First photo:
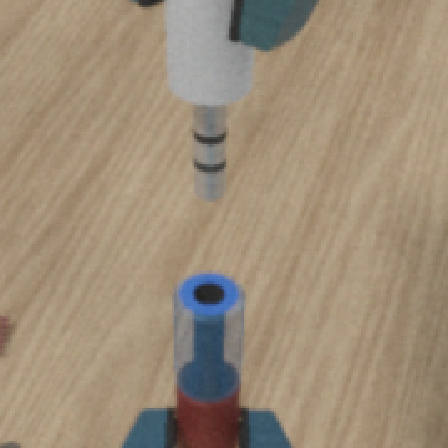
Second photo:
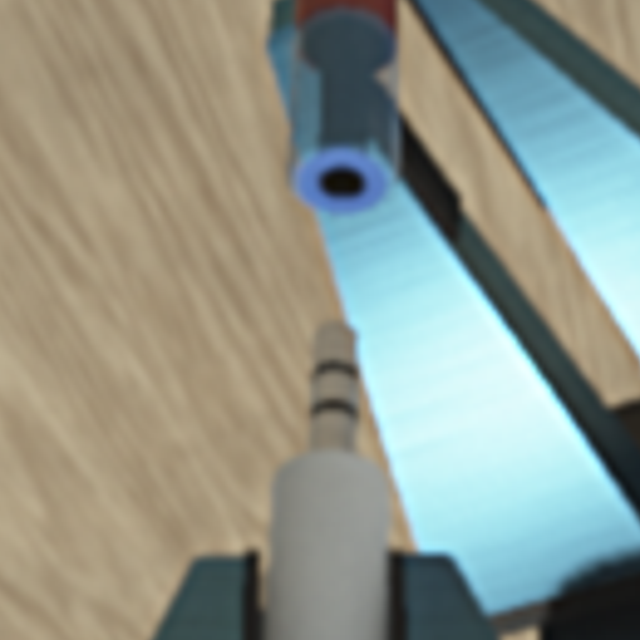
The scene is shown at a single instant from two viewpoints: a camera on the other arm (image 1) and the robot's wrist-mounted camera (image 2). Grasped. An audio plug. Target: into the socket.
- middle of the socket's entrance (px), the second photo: (342, 182)
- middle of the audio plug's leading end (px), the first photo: (209, 194)
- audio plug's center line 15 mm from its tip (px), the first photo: (210, 72)
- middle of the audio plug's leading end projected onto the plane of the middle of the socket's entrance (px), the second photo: (341, 182)
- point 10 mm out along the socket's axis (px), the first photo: (209, 229)
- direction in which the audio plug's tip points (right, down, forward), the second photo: [-0.01, -0.84, 0.55]
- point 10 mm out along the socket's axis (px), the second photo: (339, 280)
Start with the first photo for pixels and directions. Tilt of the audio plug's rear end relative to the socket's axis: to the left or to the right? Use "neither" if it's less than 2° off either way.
neither
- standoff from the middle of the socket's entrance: 14.9 mm
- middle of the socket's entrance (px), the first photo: (209, 294)
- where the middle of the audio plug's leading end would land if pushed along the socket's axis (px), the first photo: (208, 293)
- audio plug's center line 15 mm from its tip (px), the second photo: (331, 496)
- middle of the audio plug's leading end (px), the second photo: (337, 330)
